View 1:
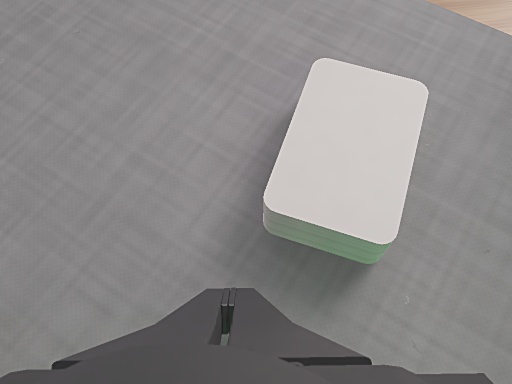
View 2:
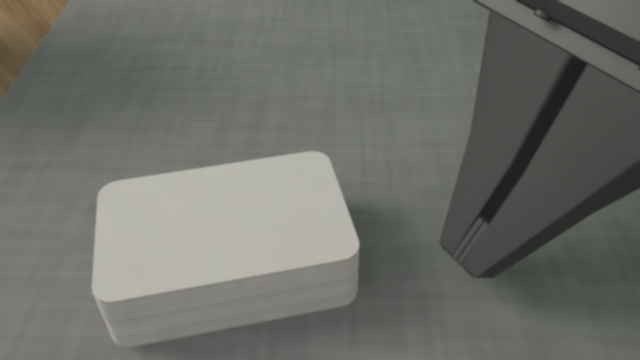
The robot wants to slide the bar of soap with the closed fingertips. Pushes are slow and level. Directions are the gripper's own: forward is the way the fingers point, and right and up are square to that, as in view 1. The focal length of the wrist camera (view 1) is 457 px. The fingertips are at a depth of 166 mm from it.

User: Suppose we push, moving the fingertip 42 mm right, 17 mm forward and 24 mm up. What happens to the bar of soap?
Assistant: It slides, and turns counterclockwise by about 15° (seen from above).
